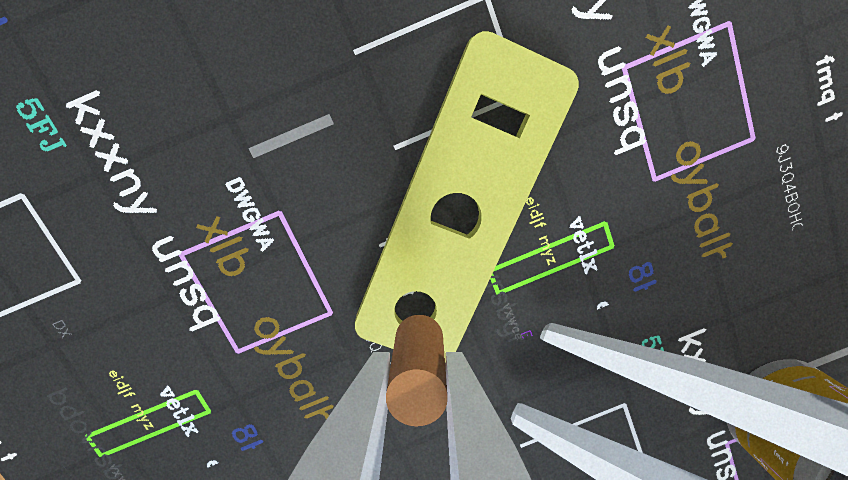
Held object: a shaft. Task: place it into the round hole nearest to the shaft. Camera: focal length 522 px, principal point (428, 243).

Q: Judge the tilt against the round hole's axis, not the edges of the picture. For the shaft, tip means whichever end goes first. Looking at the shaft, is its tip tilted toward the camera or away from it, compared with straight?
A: away
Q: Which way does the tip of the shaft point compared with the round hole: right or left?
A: Right
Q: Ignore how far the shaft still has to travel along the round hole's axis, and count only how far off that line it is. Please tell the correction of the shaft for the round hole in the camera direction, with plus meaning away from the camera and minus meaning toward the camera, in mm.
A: +3.7 mm
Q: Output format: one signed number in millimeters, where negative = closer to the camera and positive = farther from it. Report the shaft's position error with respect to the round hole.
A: -3.7
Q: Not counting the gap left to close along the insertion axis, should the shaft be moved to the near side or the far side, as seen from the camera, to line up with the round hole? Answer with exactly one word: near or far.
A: far
